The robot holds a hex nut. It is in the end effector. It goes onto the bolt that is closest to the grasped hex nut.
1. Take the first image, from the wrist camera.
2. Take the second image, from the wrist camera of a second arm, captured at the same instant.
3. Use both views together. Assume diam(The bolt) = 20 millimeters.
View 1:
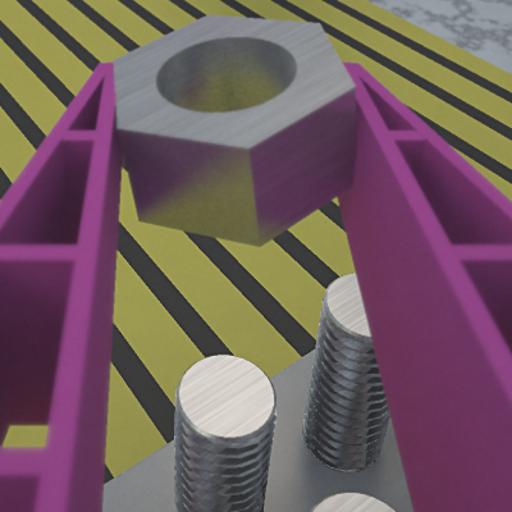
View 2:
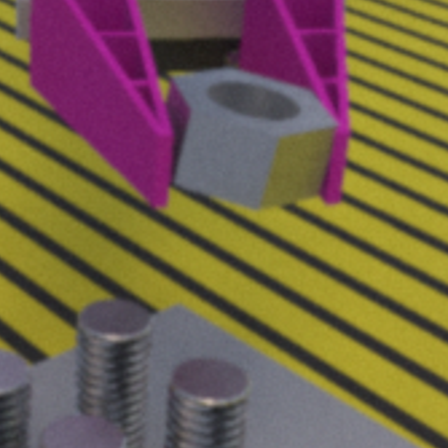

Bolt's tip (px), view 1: x=226, y=394
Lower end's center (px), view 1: x=237, y=165
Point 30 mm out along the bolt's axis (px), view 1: x=234, y=282
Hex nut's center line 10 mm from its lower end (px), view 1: x=230, y=112
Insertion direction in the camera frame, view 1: [0.00, 0.84, 0.54]
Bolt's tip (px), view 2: x=210, y=378
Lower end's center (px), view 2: x=234, y=172
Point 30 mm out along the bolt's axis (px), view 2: x=221, y=269
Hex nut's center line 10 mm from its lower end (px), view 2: x=245, y=130
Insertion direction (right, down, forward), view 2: [0.00, 0.86, 0.51]
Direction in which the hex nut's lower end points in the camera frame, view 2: [-0.15, 0.86, 0.49]
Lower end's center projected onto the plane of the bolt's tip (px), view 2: x=213, y=380
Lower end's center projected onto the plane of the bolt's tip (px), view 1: x=222, y=390

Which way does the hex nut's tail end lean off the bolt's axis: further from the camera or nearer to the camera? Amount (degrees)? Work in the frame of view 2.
2° further

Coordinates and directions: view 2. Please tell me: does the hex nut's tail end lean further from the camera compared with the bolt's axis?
Yes

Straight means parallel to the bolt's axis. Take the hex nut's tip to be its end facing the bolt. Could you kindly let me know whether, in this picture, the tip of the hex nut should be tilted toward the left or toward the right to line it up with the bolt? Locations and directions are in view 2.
The tip should be tilted toward the right.

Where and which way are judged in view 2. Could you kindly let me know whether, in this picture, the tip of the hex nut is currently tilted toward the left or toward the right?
The tip is tilted toward the left.

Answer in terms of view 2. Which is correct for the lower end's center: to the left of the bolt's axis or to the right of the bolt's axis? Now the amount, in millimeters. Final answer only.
1 mm right

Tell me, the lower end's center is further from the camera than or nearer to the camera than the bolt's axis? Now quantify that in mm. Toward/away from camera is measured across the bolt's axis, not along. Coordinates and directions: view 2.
1 mm nearer

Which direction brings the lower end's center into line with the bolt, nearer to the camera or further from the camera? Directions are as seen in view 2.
Further

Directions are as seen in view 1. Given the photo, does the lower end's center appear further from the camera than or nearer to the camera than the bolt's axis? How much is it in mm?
1 mm further

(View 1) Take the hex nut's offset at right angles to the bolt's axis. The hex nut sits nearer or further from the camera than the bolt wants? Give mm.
Further, 1 mm.
